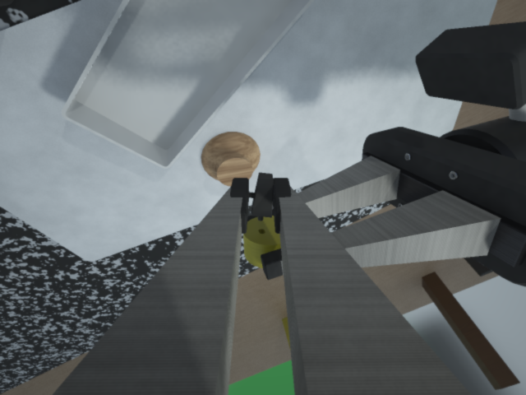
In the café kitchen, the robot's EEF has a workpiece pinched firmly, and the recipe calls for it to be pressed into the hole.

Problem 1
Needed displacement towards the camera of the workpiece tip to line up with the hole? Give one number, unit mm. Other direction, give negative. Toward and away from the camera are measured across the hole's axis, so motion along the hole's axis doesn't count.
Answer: 2.1

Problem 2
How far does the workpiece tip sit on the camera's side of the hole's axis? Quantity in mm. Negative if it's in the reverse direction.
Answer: -2.1

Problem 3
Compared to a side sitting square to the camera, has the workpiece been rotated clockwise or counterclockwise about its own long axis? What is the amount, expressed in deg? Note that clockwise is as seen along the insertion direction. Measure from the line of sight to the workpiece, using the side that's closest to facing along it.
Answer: Hard to tell from this view: probably between 34 degrees clockwise and 17 degrees counterclockwise. A closer look or another angle would help.

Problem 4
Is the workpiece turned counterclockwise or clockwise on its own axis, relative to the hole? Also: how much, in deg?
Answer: Can't tell exactly from this view: probably between 29 degrees clockwise and 21 degrees counterclockwise. I'd look again from closer, or from another side.

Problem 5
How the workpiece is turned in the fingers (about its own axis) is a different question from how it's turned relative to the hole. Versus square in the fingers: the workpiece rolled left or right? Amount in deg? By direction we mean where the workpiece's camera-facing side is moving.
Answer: Hard to tell from this view: probably between 14 degrees left and 36 degrees right. I'd look again from closer, or from another side.

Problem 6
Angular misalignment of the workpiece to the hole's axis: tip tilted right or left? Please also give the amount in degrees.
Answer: left, 7 degrees

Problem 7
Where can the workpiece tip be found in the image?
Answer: x=260, y=218

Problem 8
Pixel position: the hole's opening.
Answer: x=261, y=231

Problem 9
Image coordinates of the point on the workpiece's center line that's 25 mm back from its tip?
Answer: x=265, y=176

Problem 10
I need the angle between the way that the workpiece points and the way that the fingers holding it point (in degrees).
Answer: 95 degrees

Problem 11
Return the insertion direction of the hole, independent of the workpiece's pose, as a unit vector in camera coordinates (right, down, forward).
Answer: [0.01, 0.89, 0.46]

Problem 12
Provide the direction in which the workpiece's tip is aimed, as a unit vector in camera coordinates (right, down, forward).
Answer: [-0.11, 0.90, 0.42]

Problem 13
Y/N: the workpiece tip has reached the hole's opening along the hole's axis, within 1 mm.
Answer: no

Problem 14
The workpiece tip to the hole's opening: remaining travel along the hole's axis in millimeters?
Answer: 6.9 mm

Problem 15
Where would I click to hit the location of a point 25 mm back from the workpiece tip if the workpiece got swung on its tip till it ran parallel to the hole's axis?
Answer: x=259, y=177

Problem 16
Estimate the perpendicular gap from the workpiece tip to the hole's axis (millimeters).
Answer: 2.2 mm

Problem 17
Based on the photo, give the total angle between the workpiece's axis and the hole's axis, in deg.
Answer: 8 degrees
